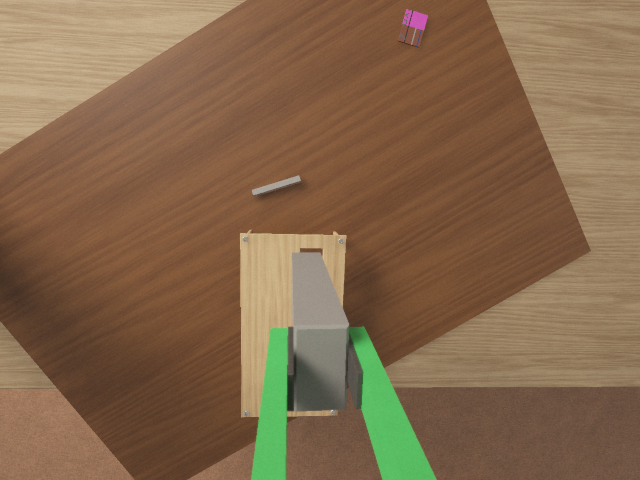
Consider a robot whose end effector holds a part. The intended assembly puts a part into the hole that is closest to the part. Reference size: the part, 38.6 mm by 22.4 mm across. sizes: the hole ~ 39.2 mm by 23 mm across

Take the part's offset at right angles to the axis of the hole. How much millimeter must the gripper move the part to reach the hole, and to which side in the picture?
9 mm to the right

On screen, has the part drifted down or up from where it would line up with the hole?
Up
